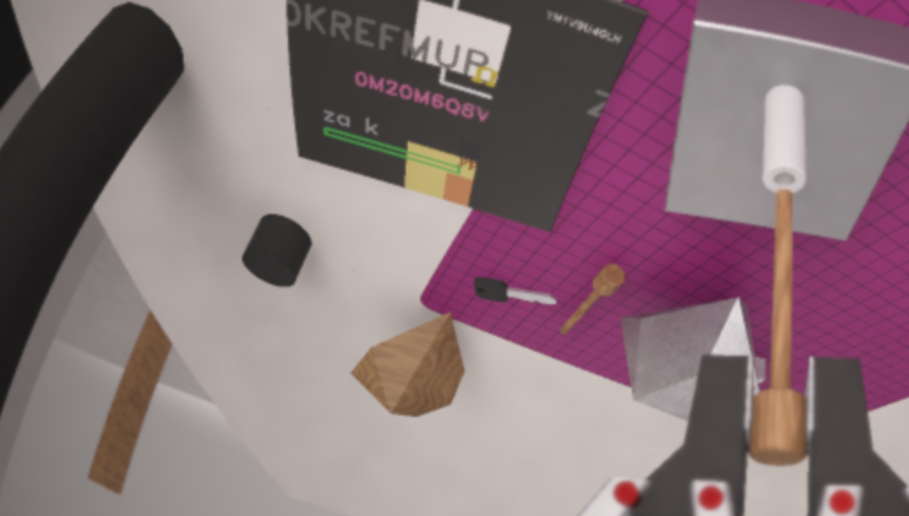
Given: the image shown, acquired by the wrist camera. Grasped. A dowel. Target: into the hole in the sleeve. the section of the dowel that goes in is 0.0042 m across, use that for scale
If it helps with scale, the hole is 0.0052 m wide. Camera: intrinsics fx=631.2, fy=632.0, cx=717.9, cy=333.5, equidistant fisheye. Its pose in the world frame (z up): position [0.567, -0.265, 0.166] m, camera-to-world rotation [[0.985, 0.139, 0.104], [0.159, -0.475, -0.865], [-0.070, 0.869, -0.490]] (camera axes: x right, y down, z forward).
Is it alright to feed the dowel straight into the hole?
Yes. It's lined up and straight, so push it straight in.
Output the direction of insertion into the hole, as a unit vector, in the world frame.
[0.00, 0.00, -1.00]
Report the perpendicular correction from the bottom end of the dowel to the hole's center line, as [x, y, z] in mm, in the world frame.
[-0.1, 0.3, 0.0]
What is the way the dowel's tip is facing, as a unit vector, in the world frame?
[0.00, 0.00, -1.00]
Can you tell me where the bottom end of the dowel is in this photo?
(784, 190)
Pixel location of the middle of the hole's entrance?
(784, 180)
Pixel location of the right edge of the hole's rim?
(794, 180)
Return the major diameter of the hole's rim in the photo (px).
21
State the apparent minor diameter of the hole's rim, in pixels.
14
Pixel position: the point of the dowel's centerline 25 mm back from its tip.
(783, 271)
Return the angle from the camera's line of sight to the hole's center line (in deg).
46
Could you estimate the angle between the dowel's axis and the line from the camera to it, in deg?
47
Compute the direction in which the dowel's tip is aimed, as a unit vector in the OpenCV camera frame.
[0.07, -0.87, 0.49]
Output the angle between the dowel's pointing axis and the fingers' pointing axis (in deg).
0
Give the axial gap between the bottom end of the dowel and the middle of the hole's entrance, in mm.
3.2
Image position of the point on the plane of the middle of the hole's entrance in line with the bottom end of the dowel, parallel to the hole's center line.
(784, 181)
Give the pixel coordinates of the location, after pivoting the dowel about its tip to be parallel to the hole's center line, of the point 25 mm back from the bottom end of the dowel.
(783, 271)
